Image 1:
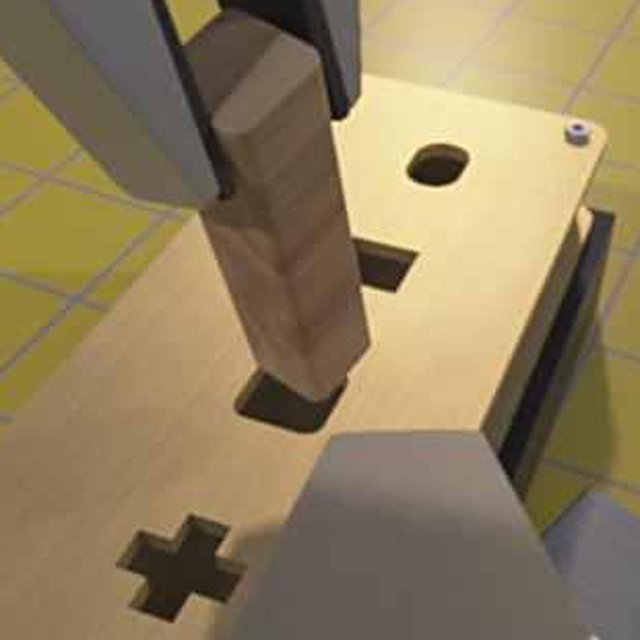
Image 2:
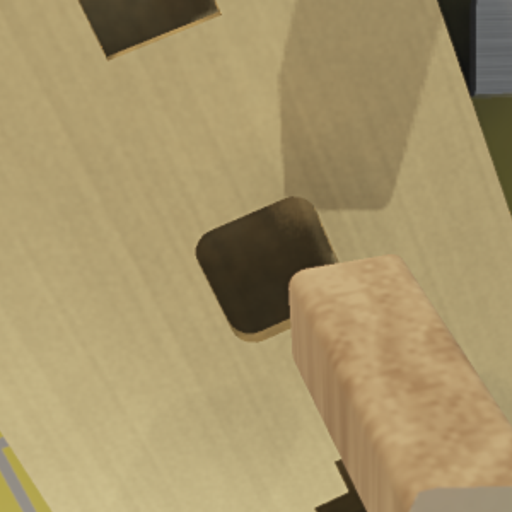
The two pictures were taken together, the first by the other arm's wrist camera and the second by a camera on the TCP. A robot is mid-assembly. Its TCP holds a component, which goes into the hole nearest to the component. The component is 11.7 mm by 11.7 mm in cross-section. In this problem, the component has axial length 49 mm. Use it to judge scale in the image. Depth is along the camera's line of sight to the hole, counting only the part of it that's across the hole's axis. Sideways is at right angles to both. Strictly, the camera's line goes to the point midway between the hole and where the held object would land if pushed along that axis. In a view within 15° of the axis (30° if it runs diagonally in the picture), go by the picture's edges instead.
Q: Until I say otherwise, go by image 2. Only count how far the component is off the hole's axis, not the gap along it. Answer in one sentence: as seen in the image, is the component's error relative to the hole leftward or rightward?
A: Its error is rightward.

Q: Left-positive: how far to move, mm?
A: 4.6 mm

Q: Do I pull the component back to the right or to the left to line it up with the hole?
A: left

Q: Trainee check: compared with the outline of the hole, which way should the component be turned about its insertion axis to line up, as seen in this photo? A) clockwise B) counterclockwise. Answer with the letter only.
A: B

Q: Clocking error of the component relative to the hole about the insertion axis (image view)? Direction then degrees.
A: CW 17 deg

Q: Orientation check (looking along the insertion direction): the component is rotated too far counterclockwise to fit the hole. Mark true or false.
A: False

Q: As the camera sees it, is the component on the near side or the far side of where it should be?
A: the far side

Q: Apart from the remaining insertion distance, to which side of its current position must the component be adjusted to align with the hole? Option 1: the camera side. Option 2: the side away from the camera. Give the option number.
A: 1

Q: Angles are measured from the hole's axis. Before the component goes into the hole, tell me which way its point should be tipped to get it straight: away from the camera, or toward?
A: Away

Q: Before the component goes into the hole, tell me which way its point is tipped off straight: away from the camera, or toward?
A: Toward

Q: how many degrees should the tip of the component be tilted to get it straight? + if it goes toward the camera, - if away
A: -18°
